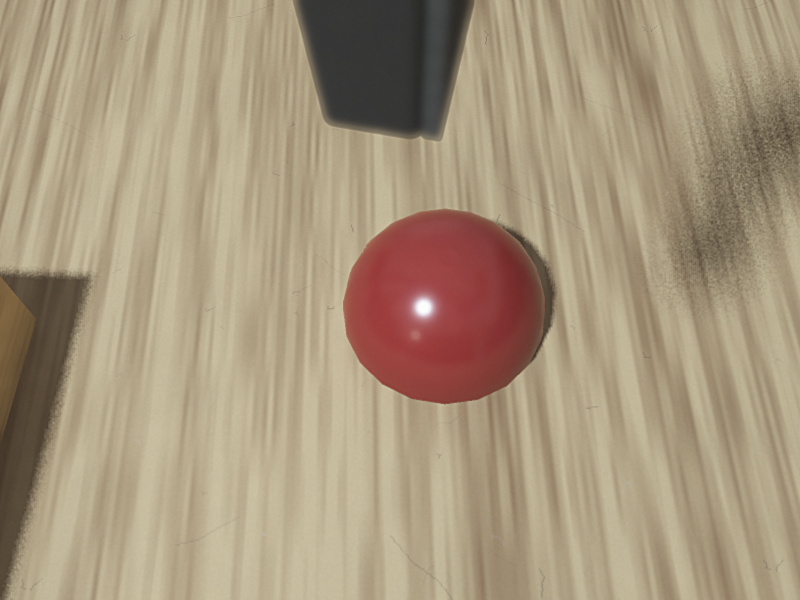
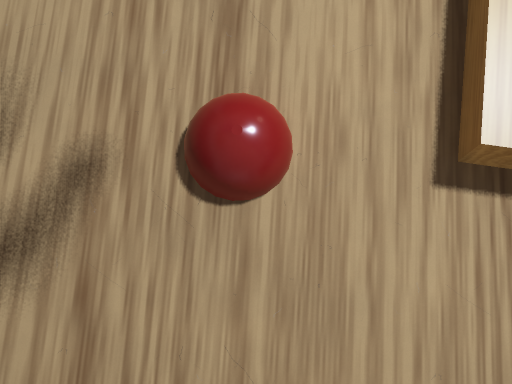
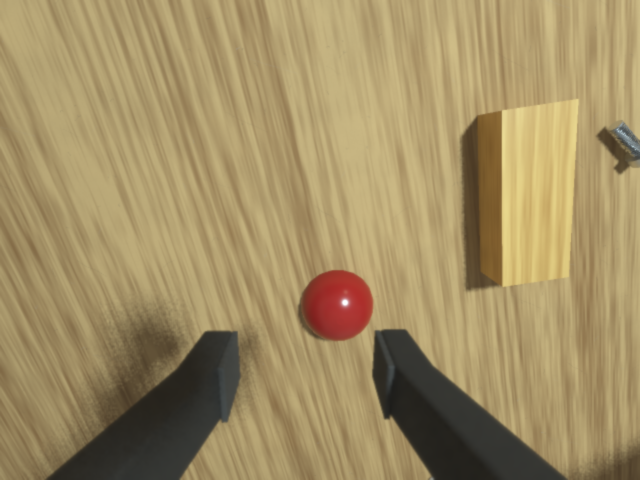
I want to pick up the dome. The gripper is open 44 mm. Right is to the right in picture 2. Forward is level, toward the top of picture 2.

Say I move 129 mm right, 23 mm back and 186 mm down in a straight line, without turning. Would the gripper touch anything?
Yes
